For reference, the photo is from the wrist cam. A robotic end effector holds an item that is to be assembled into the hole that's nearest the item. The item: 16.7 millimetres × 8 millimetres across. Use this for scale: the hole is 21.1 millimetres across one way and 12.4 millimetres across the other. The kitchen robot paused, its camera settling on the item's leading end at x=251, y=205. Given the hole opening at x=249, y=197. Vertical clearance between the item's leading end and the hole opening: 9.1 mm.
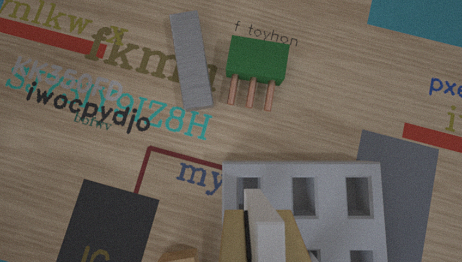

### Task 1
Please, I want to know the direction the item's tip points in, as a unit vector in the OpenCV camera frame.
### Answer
[0.00, 0.10, 0.99]
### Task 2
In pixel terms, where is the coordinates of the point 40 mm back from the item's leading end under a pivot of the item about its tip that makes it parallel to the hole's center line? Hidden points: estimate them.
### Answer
x=266, y=242
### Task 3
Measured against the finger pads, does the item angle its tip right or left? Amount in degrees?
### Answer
0 degrees
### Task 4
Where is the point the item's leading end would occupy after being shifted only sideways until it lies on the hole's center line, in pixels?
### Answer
x=251, y=201
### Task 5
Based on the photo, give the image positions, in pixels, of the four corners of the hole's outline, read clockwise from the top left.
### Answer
x=238, y=177, x=260, y=177, x=261, y=216, x=238, y=216
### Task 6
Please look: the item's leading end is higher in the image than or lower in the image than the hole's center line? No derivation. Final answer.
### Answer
lower
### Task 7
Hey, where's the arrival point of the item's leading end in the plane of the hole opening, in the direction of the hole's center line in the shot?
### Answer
x=250, y=200
